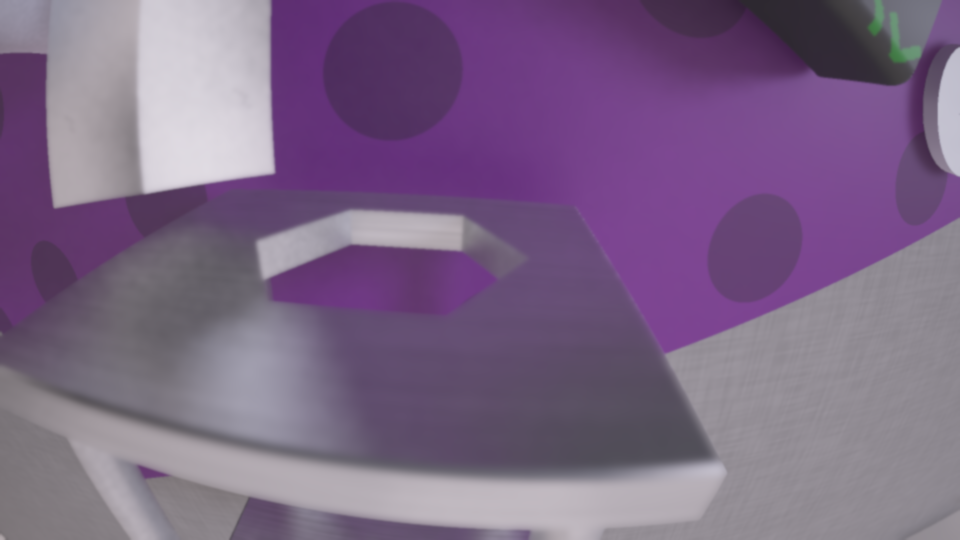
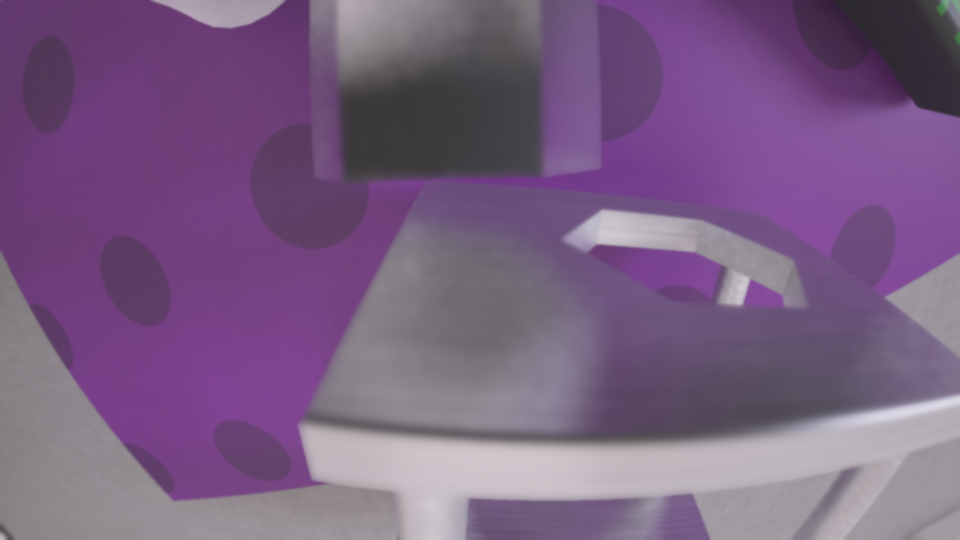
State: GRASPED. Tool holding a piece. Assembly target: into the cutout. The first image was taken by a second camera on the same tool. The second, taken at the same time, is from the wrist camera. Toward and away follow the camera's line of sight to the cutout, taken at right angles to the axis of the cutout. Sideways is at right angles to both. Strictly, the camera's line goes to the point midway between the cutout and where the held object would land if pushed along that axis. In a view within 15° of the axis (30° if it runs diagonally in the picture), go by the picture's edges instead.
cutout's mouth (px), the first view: (385, 248)
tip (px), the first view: (169, 185)
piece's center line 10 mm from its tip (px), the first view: (164, 91)
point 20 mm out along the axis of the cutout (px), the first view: (388, 29)
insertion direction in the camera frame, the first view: [-0.06, 0.91, 0.40]
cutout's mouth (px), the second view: (691, 250)
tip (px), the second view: (454, 169)
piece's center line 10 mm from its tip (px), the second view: (451, 58)
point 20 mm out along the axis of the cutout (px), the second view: (725, 49)
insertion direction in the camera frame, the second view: [-0.06, 0.91, 0.40]
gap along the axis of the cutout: 5.9 mm
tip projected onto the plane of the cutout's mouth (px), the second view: (451, 232)
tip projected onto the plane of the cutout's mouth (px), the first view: (177, 237)
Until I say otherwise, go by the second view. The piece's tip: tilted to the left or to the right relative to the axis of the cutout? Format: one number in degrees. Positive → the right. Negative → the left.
7
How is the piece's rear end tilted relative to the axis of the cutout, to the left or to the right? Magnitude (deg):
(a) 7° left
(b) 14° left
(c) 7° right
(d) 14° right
a
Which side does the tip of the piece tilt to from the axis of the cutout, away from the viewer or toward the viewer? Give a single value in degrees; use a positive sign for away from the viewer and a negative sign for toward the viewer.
-7
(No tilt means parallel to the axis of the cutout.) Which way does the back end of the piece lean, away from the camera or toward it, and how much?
Away from the camera, 7 degrees.
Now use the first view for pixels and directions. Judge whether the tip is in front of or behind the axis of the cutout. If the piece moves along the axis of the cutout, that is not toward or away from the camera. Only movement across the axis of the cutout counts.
behind
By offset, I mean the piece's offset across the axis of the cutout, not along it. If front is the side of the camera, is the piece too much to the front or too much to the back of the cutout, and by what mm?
Too much to the back, 10.9 mm.
